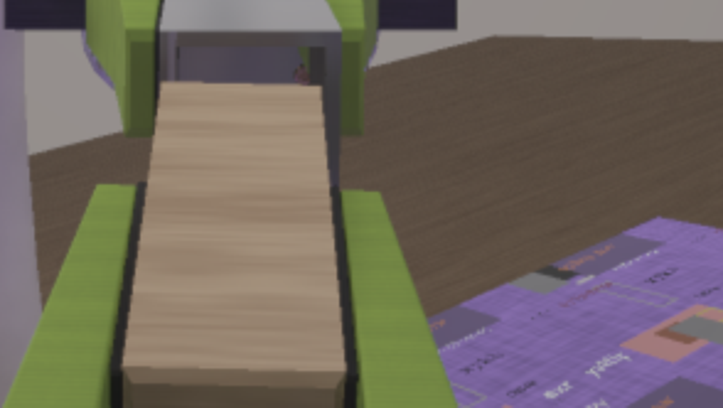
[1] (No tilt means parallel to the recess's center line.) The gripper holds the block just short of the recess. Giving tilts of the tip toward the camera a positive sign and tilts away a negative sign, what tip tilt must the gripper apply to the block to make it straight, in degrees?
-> -19°
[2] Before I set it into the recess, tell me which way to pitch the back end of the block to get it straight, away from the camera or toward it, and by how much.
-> Toward the camera by 19°
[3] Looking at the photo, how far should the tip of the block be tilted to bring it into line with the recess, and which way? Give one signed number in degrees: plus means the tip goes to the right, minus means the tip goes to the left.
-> -5°
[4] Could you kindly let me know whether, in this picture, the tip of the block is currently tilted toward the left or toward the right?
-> The tip is tilted toward the right.
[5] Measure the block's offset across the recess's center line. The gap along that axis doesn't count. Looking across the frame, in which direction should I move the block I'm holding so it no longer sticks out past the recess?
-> To the right.
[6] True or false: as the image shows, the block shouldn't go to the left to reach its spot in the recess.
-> True
